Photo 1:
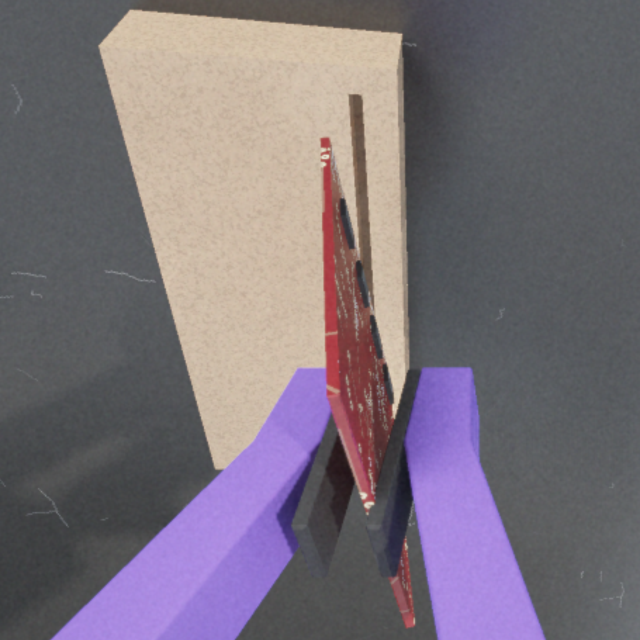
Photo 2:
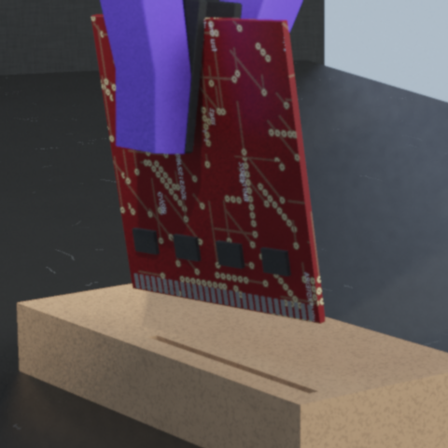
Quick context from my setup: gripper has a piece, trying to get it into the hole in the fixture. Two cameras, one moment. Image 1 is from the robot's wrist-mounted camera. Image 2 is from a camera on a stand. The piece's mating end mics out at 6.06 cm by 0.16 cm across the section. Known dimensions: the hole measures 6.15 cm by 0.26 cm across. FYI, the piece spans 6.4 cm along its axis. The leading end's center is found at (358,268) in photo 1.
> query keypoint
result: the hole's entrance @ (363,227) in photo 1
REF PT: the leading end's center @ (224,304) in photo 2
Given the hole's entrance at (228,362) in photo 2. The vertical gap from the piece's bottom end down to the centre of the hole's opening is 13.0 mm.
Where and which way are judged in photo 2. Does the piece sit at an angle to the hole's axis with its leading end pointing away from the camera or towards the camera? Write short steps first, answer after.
If it were straight, the piece would be seen about 77° from end-on
It's seen about 73° from end-on
Its rear end leans 77 - 73 = 4° towards the camera, so its leading end points away from the camera
Final answer: away
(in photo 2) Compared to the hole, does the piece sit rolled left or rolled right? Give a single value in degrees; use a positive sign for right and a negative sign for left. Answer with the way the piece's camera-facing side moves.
8
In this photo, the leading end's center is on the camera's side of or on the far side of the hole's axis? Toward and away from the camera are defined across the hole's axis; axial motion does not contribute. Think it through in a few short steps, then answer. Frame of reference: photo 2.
Photo 2: leading end at (224,304), hole at (228,362)
Photo 1: leading end at (358,268), hole at (363,227)
Let g be the gap along the axis, d the offset away from photo 2's camera, and s the offset to the right in photo 2
s ≈ -0.8 mm
In photo 2 it looks 12.8 mm out along the axis: 0.97 g + 0.26 d = 12.8
In photo 1 it looks 8.4 mm out along the axis: 0.57 g + 0.74 d - 0.35 s = 8.4
Solving: g = 12.9 mm, d = 1.0 mm
Final answer: far side
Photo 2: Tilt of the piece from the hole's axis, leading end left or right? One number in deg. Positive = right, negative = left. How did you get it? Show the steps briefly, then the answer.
Leading end at (224,304)
30 mm back along its center line: (205,173)
If it were straight, that would be at (221,170)
The difference has a component of 16.1 px left
At about 4.59 px/mm, that's 16.1 / 4.59 = 3.5 mm
Its rear end leans asin(3.5 / 30) = 7° that way, so its leading end points right
Final answer: 7
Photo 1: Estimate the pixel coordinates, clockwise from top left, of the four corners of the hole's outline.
(348,94), (362,95), (376,333), (364,332)
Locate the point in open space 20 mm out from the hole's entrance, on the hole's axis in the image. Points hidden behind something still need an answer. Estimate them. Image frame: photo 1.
(354,284)
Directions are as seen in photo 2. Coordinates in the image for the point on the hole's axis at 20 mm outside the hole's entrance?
(227,274)
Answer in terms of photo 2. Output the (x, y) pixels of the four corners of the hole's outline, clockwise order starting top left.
(148,337), (157,335), (318,391), (308,393)
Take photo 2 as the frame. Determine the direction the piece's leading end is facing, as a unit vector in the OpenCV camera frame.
[0.14, 0.95, 0.27]
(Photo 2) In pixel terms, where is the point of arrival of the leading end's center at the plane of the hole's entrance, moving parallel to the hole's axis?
(225,361)
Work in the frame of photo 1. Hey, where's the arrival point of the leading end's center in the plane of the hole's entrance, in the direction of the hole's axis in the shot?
(364,232)
